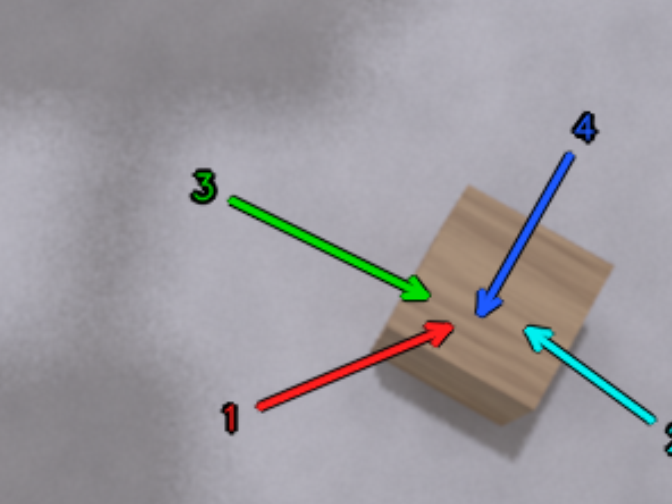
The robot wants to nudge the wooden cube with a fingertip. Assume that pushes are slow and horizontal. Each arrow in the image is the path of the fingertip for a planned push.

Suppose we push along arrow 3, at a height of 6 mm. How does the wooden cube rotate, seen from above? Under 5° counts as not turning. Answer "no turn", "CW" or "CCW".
no turn

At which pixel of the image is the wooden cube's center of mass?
[485, 311]

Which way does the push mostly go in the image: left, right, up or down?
right

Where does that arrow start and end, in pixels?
From [232, 200] to [424, 295]
